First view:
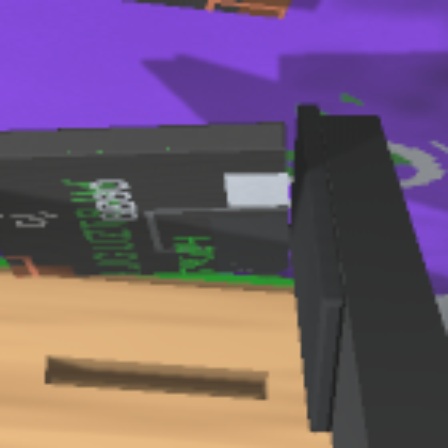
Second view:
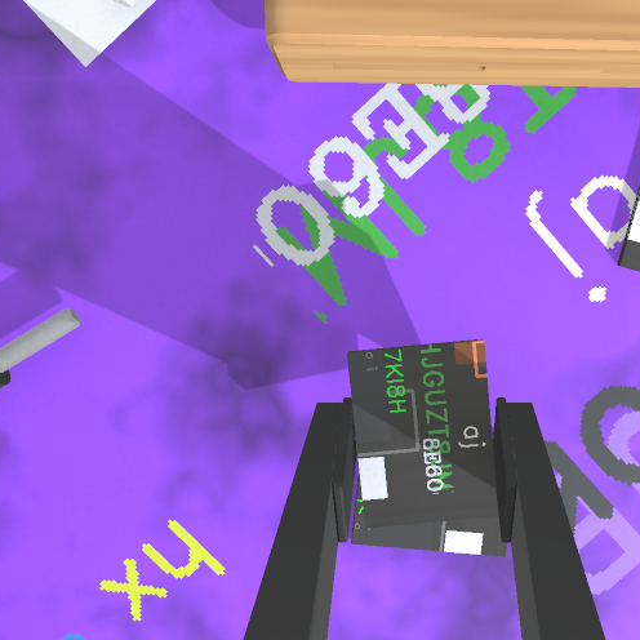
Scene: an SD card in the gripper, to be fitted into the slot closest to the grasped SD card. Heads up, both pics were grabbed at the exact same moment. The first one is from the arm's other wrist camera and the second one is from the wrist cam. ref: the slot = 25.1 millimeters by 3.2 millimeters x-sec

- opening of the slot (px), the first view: (156, 377)
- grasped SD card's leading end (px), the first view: (152, 263)
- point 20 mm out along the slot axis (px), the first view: (158, 336)
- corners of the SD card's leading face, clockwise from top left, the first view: (17, 255), (289, 248), (290, 271), (16, 278)
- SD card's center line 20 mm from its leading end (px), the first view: (130, 192)
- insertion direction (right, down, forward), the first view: [0.00, 0.39, 0.92]
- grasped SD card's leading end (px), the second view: (415, 345)
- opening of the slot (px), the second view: (409, 67)
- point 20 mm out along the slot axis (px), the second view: (409, 190)
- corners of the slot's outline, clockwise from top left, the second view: (333, 63), (486, 66), (483, 71), (333, 68)
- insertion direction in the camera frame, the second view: [0.00, -0.99, -0.14]
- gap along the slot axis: 46.4 mm
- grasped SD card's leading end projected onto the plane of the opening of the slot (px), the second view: (414, 68)
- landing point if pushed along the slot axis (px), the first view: (148, 375)

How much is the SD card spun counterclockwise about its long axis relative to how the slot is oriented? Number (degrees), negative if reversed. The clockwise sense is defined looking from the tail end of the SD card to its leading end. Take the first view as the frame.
4.1

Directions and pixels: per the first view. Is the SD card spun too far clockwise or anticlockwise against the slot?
anticlockwise

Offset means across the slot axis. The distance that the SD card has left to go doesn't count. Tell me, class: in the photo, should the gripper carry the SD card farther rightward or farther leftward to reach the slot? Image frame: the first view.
It should carry it farther rightward.

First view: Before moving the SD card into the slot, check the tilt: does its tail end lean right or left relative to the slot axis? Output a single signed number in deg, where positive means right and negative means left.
-5.2

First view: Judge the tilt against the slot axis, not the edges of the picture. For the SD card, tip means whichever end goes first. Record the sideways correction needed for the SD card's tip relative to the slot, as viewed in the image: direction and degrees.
Left, 5.2°

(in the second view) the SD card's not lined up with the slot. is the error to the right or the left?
to the right
